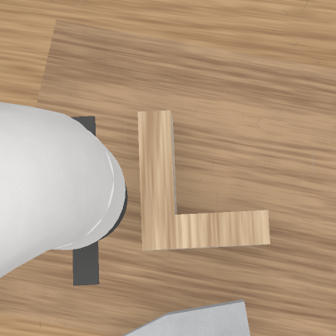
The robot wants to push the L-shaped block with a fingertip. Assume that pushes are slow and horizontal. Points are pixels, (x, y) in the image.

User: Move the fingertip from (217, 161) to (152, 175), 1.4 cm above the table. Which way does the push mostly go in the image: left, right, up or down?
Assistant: left

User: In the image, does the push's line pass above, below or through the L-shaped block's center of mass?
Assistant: Above it

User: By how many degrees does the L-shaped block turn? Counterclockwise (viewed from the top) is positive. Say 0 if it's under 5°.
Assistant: 14
